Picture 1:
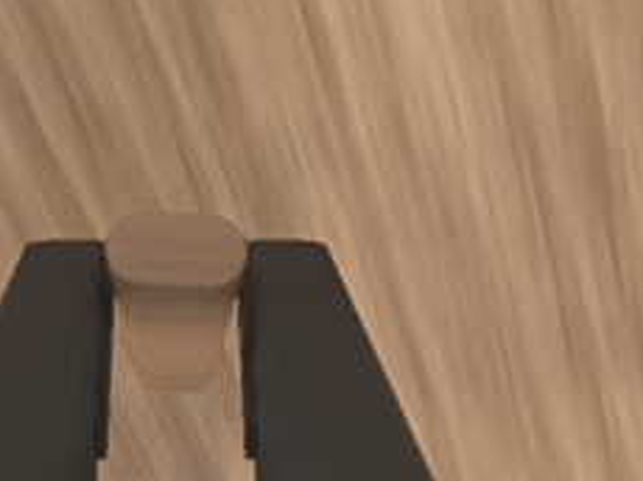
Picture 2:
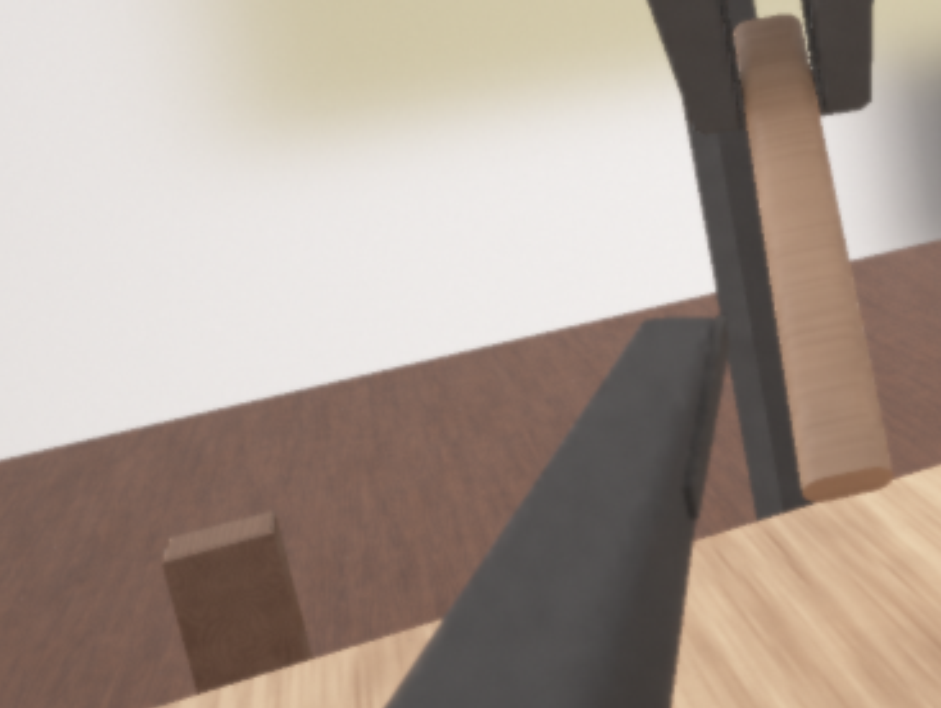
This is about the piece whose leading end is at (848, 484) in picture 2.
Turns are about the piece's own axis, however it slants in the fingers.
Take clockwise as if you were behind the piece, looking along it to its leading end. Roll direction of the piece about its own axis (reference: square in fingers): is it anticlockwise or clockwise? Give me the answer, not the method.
clockwise

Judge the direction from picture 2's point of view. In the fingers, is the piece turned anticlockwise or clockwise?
anticlockwise
